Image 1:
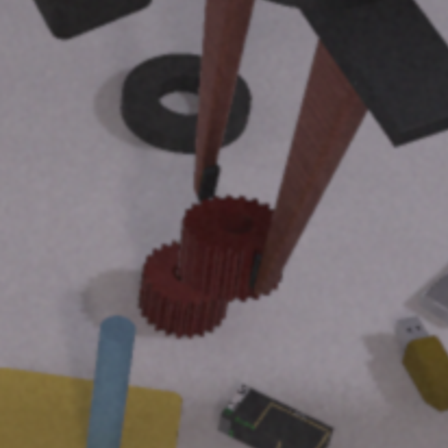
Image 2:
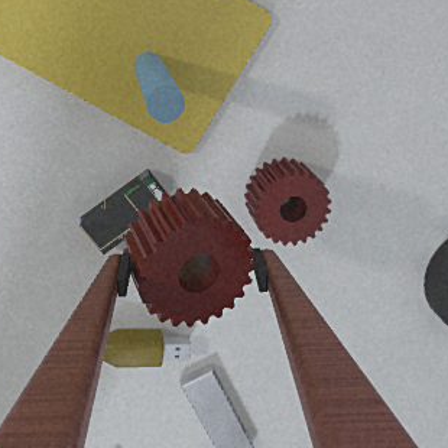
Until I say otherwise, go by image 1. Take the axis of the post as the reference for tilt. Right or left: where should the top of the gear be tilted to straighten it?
right
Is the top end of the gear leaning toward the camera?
No
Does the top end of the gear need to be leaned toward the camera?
Yes
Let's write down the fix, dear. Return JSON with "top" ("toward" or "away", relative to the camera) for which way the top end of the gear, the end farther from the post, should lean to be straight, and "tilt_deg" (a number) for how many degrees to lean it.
{"top": "toward", "tilt_deg": 11}
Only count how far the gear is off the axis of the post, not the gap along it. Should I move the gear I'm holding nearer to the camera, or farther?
I should move it nearer.
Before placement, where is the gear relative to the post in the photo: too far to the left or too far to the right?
It's too far to the right.
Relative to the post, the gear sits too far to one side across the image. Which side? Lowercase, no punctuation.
right
